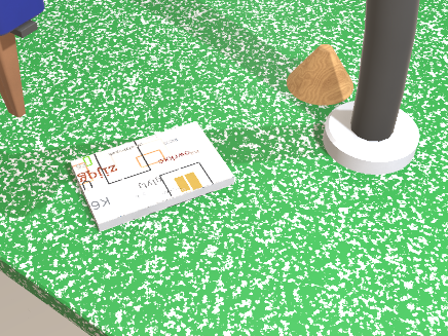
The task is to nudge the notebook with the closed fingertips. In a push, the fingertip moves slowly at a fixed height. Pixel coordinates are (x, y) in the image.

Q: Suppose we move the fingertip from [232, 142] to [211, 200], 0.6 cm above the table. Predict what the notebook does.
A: It slides, and turns clockwise by about 25° (seen from above).
